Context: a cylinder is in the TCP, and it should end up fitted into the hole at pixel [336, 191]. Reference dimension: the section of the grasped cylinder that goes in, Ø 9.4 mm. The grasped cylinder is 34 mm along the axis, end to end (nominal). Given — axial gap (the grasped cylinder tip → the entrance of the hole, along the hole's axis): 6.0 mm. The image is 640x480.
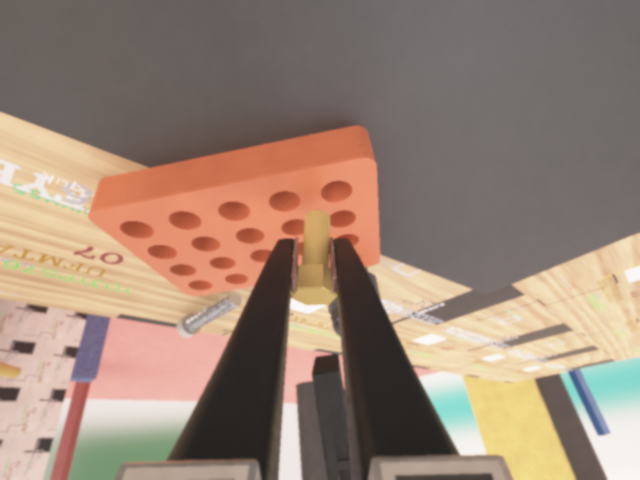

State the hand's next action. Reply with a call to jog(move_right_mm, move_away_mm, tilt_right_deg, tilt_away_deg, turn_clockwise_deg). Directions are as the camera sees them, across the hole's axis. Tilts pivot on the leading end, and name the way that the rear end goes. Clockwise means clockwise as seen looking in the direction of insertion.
jog(8.3, -4.5, 8, 1, 0)
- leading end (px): x=317, y=214
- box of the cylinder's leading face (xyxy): [308, 209, 326, 220]
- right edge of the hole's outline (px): x=352, y=189
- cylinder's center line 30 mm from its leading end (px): x=314, y=286
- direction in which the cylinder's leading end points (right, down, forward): [0.03, -0.85, 0.53]
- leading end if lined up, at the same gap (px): x=338, y=204
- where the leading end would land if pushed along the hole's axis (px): x=316, y=202
